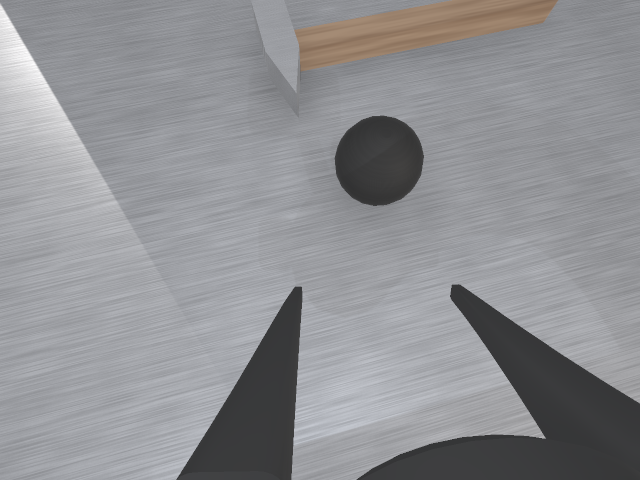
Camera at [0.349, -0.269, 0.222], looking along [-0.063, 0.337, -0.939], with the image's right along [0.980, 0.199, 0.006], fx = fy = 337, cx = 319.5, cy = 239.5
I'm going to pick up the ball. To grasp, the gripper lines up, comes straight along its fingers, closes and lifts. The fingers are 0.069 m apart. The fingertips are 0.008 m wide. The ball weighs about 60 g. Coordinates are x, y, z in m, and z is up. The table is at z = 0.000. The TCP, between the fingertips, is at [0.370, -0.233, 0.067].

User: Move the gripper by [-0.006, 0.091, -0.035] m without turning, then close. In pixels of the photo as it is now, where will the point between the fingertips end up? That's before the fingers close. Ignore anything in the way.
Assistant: [378, 165]

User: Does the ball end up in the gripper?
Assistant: Yes.

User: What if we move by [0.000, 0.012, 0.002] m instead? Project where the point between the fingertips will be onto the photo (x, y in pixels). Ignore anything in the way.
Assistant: [381, 265]

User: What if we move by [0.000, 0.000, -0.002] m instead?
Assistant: [375, 292]

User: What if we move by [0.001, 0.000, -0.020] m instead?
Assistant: [372, 299]

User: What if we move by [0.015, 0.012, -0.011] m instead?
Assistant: [406, 279]

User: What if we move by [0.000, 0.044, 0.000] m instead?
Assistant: [388, 208]

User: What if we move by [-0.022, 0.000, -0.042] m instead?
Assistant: [327, 298]

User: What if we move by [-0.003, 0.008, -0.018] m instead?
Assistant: [366, 283]

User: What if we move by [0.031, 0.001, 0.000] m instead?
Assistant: [444, 304]
